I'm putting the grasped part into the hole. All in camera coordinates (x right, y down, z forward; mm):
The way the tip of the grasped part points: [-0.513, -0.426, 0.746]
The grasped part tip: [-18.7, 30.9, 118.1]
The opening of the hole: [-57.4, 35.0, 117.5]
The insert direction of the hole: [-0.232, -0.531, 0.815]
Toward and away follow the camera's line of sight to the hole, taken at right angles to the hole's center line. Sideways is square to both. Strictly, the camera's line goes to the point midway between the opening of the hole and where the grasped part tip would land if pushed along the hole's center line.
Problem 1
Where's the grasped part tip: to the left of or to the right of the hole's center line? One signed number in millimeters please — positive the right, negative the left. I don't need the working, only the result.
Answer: +36.9

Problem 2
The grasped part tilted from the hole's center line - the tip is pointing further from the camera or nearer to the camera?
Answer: Further

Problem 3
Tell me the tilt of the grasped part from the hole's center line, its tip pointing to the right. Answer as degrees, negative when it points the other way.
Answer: -17

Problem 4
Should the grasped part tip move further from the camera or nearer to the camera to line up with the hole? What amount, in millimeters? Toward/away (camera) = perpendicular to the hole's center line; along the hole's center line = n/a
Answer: Further, 10.6 mm
